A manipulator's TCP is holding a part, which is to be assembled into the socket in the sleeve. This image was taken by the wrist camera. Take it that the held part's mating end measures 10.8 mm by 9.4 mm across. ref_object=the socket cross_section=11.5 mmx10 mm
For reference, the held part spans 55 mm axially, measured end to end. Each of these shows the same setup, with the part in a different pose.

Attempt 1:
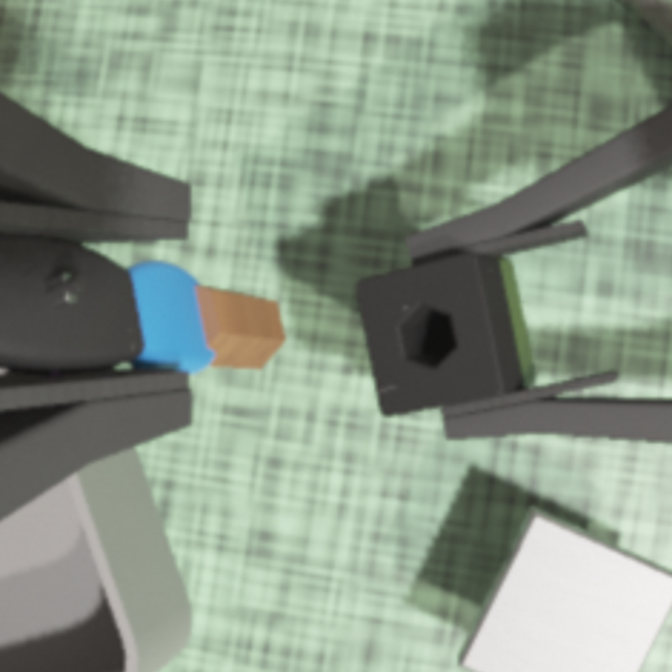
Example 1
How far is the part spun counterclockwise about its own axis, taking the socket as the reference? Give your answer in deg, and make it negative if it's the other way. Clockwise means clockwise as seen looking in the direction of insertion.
5
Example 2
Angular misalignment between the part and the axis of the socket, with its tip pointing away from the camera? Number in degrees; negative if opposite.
-1
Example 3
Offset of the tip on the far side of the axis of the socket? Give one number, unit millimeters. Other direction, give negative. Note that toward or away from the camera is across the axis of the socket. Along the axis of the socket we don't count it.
3.5

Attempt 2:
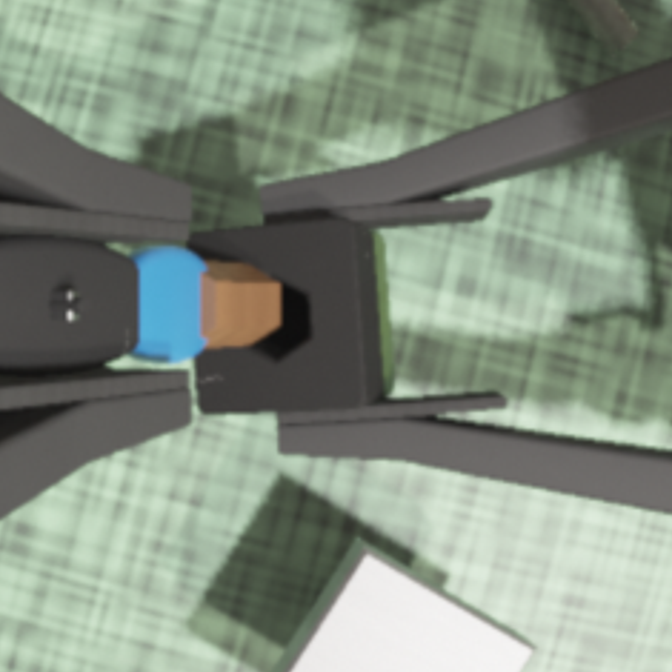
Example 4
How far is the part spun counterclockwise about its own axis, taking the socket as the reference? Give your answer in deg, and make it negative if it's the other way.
-4
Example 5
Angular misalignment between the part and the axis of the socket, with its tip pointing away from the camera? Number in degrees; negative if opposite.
-13
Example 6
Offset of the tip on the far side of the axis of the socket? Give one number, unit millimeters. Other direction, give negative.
2.2

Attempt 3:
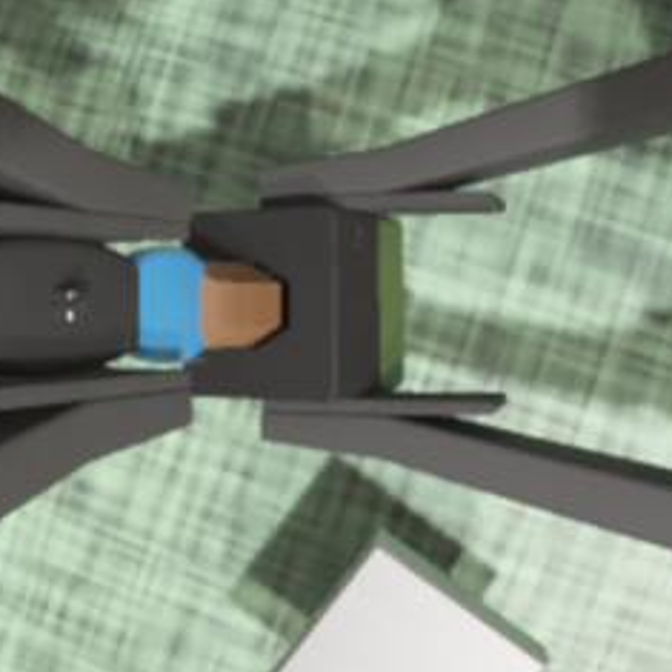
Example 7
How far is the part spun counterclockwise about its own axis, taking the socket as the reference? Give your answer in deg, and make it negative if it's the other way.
0
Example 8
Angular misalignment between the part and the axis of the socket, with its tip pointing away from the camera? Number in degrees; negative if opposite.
0
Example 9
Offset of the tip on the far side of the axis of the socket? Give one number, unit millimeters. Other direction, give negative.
0.0
